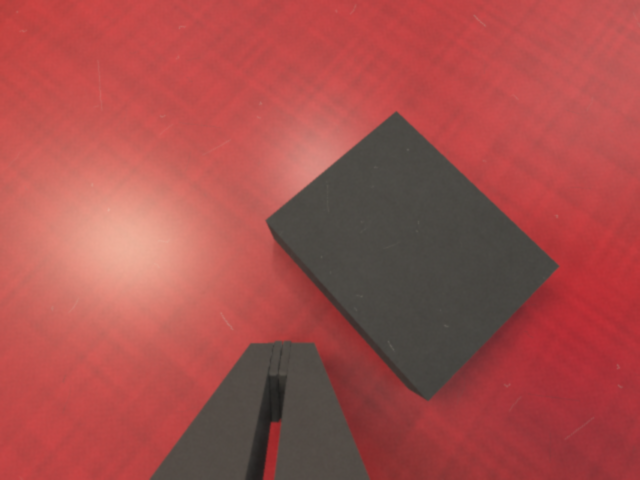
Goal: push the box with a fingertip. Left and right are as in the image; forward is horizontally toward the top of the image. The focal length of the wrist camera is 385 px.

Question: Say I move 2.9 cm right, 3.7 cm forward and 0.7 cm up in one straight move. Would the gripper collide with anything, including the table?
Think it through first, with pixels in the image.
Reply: Path of the gripper's tip: (283, 362) to (380, 235)
Height above the table: 1.6 cm to 2.3 cm
After 1.3 cm, a finger hits the box at (342, 305).
Answer: Yes

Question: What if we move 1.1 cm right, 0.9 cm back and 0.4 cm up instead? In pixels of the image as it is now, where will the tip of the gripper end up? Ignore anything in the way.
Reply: (319, 398)

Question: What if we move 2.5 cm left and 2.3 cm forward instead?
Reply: (204, 287)
